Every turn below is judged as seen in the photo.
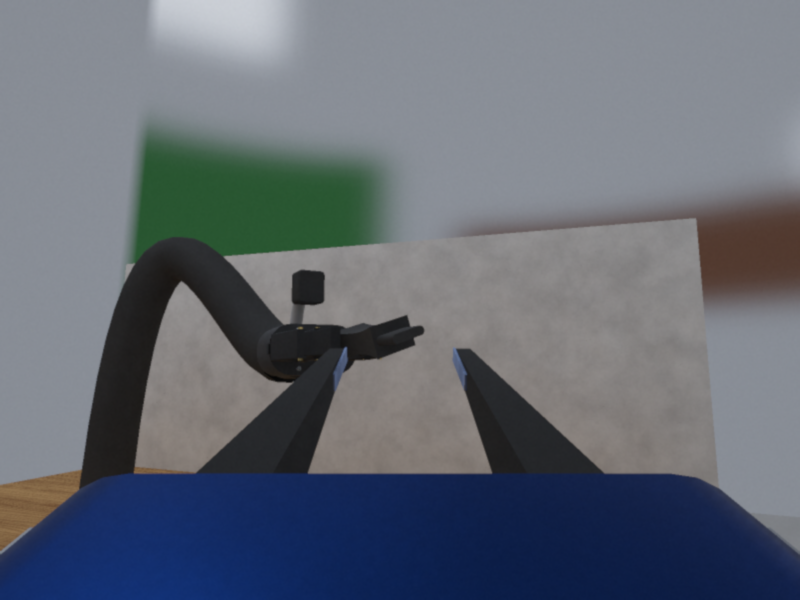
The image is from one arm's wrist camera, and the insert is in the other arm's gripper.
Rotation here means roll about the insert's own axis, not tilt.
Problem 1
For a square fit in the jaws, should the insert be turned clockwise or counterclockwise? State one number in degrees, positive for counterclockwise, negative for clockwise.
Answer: -17
